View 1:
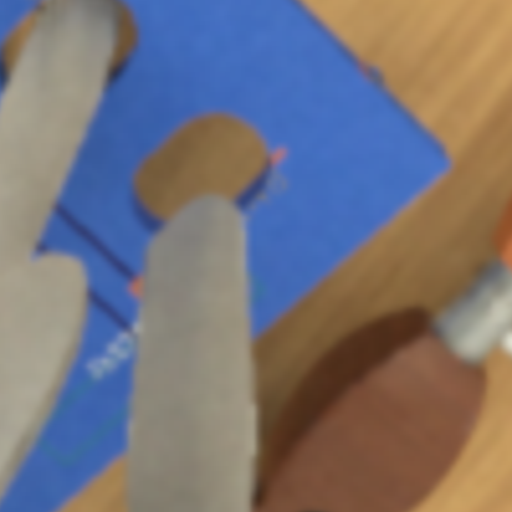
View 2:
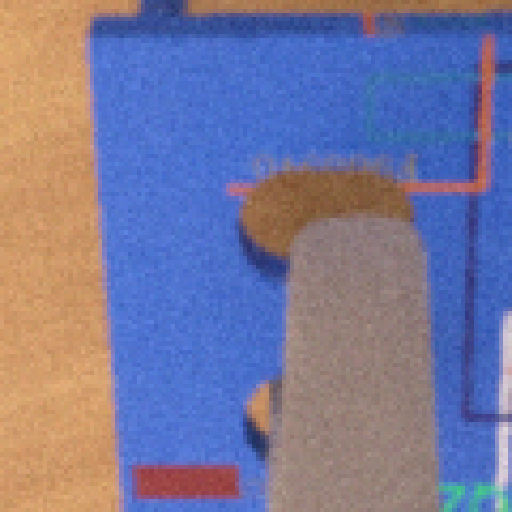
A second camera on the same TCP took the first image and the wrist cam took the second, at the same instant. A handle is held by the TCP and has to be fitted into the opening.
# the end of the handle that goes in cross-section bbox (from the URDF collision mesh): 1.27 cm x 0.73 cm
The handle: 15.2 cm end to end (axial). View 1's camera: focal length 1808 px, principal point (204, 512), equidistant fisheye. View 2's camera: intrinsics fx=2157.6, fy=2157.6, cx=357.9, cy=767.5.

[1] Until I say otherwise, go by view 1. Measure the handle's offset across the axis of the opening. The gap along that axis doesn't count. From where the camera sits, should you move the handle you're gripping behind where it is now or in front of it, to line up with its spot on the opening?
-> In front

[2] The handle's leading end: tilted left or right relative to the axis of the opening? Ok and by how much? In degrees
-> 1° left

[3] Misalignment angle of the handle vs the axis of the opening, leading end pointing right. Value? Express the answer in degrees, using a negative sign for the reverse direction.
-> -1
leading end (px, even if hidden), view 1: (194, 231)
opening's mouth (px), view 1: (199, 179)
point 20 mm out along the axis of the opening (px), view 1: (195, 240)
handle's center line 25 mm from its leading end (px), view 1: (192, 314)
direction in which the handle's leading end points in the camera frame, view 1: [0.00, -0.48, 0.88]
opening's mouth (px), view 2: (327, 229)
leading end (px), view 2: (358, 238)
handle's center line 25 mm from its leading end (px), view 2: (358, 356)
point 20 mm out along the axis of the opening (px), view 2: (330, 317)
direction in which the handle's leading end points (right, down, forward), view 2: [0.00, -0.60, 0.80]
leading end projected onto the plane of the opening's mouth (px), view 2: (356, 207)
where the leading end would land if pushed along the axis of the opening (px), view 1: (195, 208)

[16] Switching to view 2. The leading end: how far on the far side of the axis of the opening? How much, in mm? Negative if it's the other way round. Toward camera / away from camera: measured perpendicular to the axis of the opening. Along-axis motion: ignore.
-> -2

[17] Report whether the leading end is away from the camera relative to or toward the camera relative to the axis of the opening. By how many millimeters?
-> 2 mm toward
